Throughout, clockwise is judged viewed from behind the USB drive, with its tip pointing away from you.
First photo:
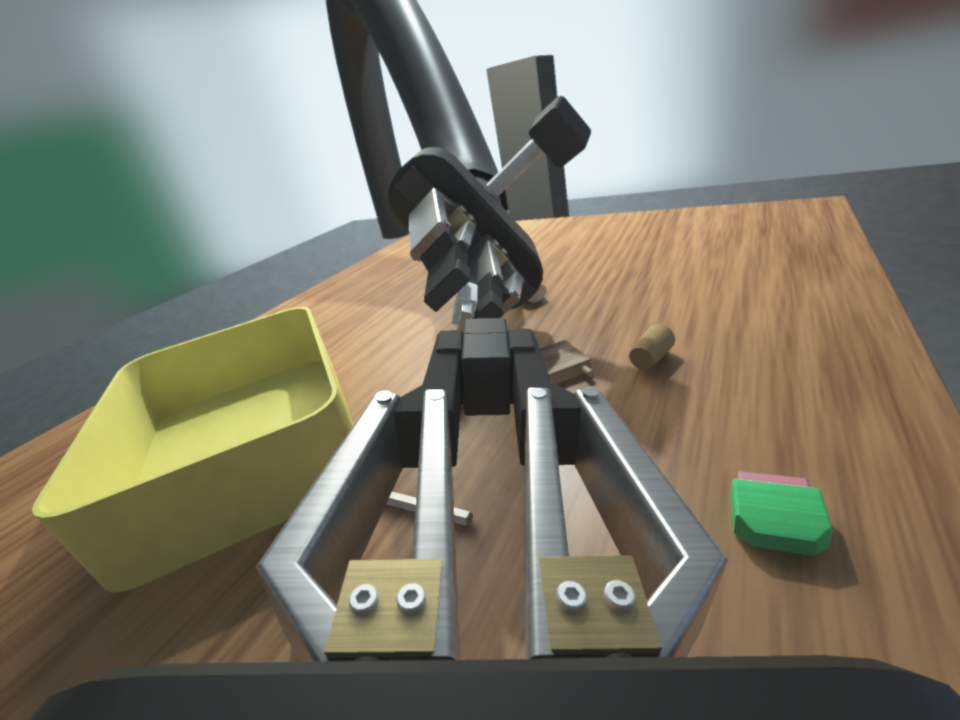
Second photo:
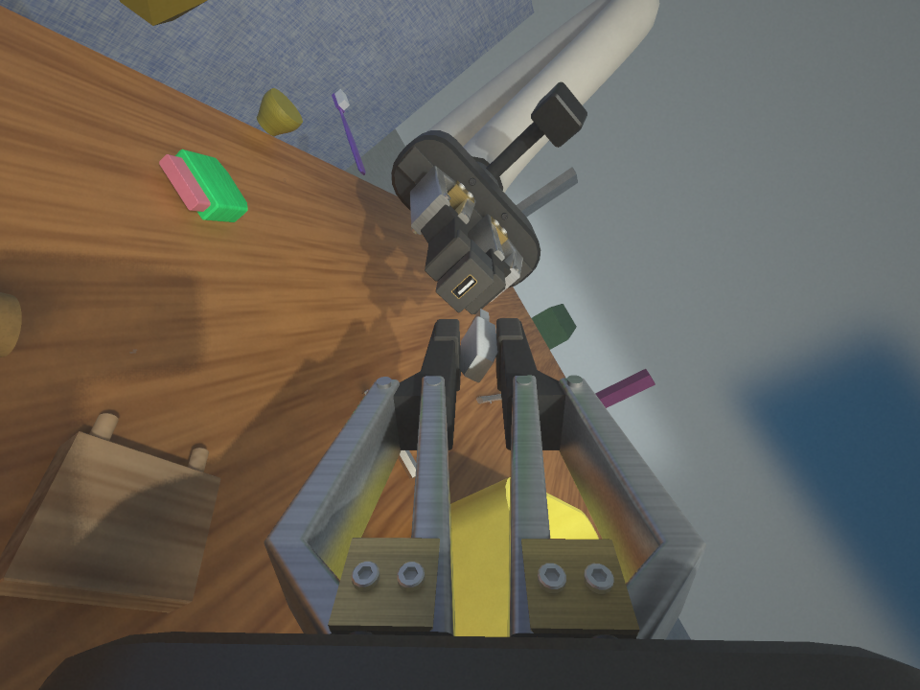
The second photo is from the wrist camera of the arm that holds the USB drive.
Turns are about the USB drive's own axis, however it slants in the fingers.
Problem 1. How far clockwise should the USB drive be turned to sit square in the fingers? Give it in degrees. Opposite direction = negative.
-30
